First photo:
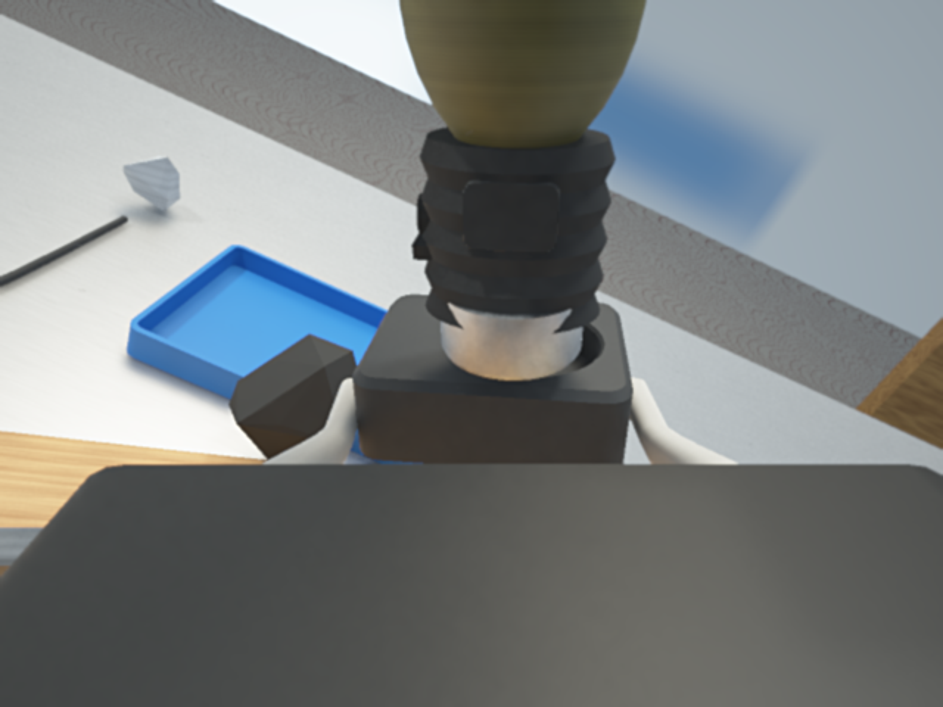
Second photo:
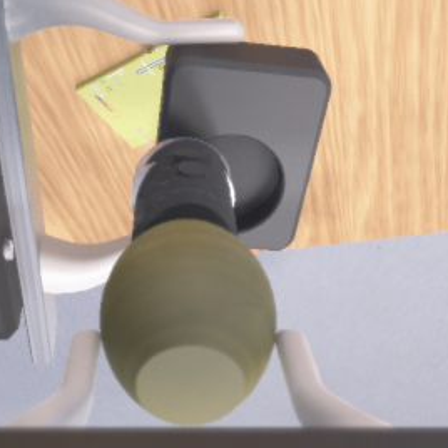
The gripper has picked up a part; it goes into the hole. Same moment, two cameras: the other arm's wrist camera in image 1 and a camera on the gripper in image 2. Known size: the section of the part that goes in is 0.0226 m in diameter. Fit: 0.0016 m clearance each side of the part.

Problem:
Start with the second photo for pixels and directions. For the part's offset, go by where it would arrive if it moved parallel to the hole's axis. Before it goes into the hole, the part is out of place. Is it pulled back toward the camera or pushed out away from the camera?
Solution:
Pulled back
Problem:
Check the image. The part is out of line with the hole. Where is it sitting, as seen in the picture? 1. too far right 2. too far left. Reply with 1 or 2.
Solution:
2
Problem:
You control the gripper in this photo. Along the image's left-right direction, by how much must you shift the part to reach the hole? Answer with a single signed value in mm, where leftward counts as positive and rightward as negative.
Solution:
-10.7 mm
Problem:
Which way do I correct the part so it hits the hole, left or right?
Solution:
right
